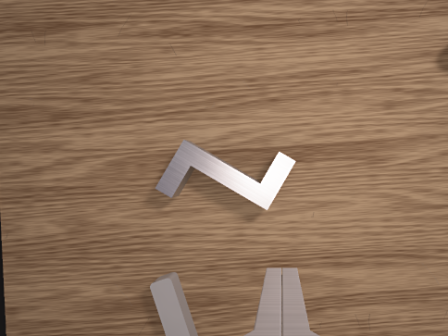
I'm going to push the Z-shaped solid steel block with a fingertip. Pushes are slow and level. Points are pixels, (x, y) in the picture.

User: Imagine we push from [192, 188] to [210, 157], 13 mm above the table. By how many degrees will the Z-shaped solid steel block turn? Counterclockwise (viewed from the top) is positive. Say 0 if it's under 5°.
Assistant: -19
